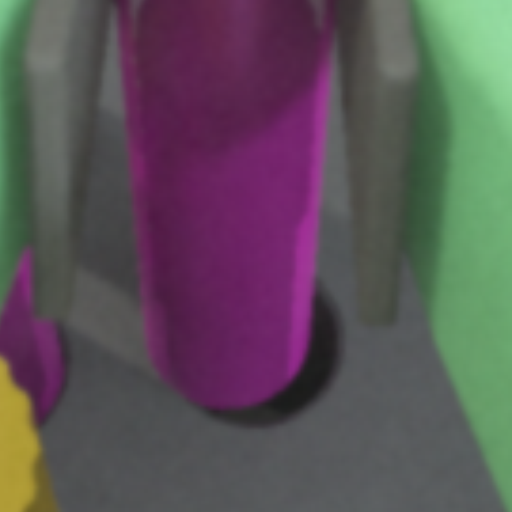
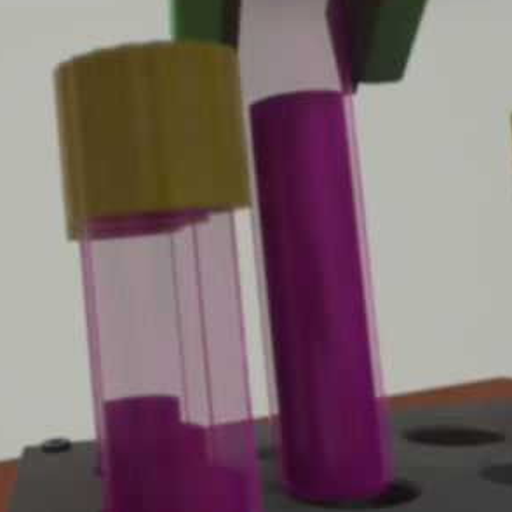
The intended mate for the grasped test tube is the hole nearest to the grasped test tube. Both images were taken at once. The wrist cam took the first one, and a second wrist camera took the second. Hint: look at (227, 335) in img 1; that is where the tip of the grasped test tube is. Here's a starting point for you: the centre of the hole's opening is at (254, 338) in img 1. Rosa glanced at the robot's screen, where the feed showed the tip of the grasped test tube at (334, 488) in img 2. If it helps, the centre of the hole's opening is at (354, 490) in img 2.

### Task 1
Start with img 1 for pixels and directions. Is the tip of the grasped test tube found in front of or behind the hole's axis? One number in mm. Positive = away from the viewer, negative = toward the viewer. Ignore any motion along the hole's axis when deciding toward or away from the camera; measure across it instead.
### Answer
0.1
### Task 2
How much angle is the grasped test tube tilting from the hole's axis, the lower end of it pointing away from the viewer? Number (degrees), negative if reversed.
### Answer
-3
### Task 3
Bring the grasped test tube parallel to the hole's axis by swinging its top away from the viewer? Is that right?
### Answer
no
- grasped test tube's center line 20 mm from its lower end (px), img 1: (226, 216)
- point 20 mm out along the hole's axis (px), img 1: (257, 232)
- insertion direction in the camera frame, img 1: [-0.04, 0.55, 0.83]
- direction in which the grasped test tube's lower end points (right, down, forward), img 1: [-0.04, 0.59, 0.81]
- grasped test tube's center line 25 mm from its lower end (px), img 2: (311, 263)
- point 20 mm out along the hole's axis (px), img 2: (337, 310)
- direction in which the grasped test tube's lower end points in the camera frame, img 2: [0.08, 0.99, -0.08]
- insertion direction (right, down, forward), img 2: [0.09, 1.00, -0.03]
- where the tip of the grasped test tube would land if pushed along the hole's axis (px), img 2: (335, 492)
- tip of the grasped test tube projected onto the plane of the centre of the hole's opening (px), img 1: (227, 337)
